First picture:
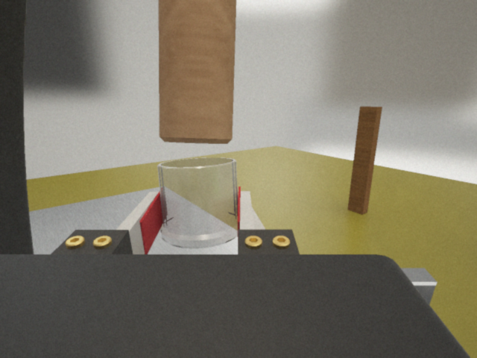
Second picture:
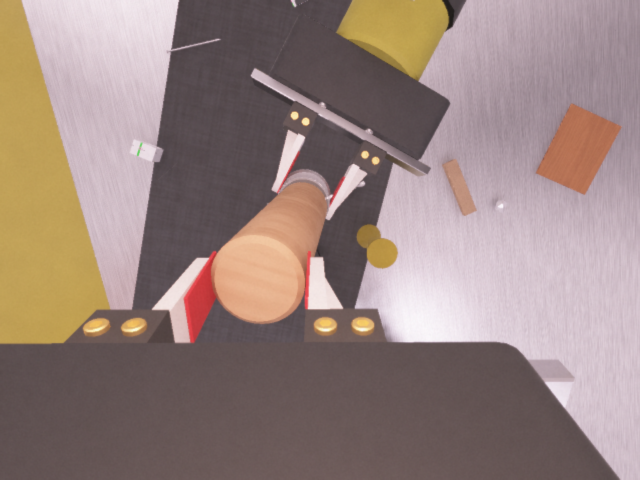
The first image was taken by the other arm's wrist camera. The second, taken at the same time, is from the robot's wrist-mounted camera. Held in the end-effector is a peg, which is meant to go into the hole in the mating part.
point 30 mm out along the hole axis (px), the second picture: [301, 214]
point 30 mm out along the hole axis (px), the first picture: [192, 90]
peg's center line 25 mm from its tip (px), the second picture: [296, 216]
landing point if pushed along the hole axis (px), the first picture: [197, 161]
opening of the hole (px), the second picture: [303, 204]
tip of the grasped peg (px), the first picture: [196, 142]
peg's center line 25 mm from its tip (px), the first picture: [197, 82]
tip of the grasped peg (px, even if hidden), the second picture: [302, 206]

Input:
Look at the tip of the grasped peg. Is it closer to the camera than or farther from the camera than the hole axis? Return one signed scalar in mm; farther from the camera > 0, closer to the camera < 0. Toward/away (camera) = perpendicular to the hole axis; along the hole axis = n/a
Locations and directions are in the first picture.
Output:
0.1

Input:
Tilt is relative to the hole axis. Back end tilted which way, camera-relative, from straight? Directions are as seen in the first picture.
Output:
Away from the camera.

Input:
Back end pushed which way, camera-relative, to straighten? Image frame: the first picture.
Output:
Toward the camera.
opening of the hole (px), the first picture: [197, 161]
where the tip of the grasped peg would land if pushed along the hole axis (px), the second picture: [302, 204]

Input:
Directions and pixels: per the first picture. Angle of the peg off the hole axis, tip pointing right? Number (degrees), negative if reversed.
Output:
-5

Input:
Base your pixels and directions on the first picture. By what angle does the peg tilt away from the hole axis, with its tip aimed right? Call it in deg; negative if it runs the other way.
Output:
-5
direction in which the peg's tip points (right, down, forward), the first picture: [-0.03, 0.99, 0.14]

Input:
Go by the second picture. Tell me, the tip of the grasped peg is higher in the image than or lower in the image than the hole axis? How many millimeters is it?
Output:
0.1 mm lower

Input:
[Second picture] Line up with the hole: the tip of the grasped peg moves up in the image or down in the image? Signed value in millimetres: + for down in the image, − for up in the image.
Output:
-0.1
